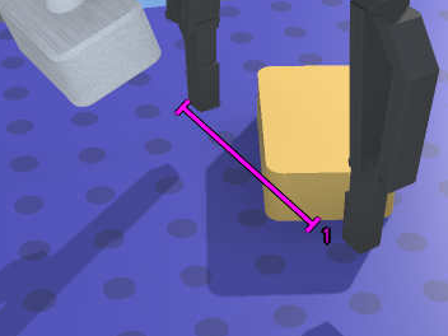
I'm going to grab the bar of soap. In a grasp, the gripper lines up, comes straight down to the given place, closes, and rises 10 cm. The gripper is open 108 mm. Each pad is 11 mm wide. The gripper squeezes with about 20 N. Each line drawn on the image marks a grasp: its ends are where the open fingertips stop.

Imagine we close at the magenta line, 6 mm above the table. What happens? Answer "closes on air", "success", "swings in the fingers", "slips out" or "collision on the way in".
slips out
